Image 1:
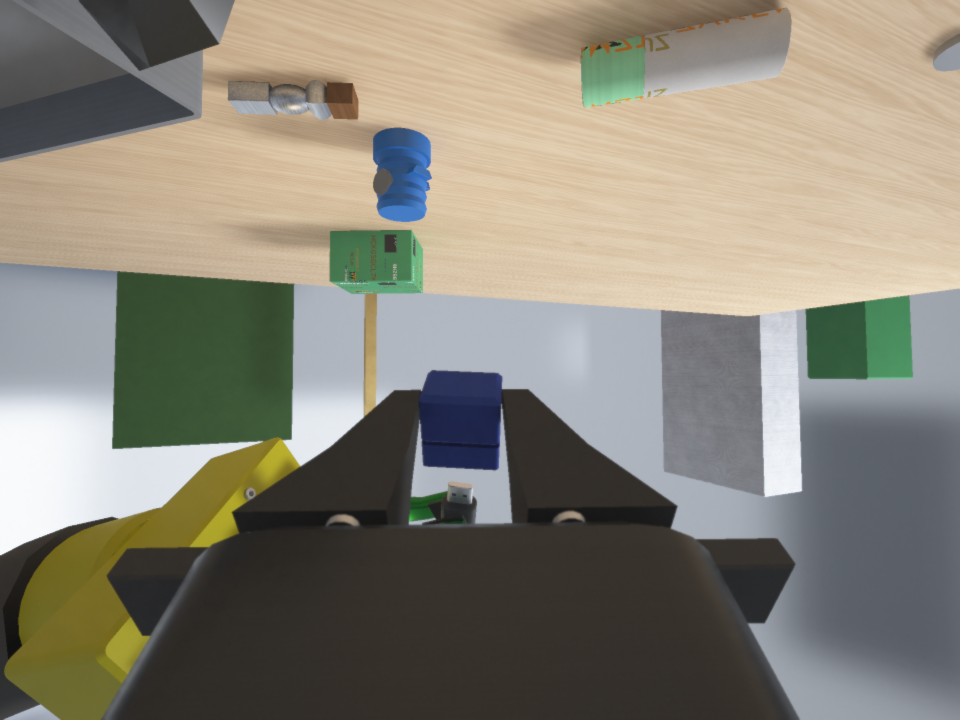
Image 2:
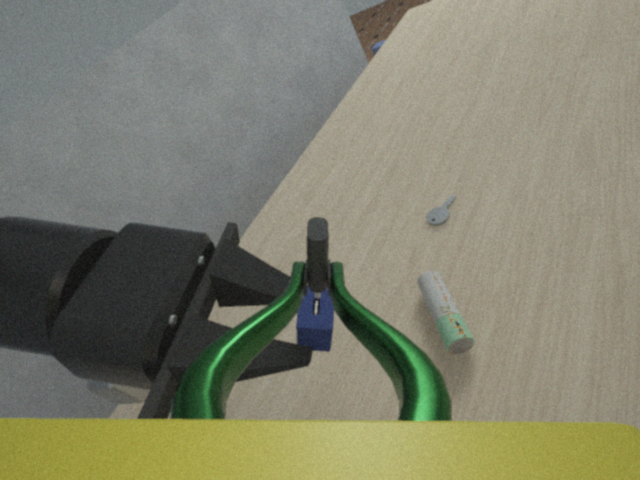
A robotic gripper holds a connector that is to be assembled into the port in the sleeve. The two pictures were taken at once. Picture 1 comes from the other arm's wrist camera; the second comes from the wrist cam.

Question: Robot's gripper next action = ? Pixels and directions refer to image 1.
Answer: Tilt the connector's tail end 4° right, pivoting on its leading end. Twist it 3° clockwise, as seen from its tail end. Move the connector 0.9 mm right. Then slide it straight in.
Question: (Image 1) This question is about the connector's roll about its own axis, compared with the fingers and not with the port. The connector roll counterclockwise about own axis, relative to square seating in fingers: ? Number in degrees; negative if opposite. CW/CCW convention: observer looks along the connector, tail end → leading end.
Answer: 0
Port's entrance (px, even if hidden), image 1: [463, 450]
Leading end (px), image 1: [460, 484]
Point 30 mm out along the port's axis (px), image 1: [463, 519]
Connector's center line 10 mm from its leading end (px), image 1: [459, 507]
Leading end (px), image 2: [317, 290]
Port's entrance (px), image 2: [316, 306]
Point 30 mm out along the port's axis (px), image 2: [318, 266]
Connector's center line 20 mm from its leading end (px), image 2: [317, 263]
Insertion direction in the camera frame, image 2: [-0.05, 0.67, 0.74]
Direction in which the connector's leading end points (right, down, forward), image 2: [-0.02, 0.62, 0.78]
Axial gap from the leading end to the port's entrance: 14.7 mm
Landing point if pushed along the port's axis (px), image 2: [316, 308]
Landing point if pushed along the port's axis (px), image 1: [460, 449]
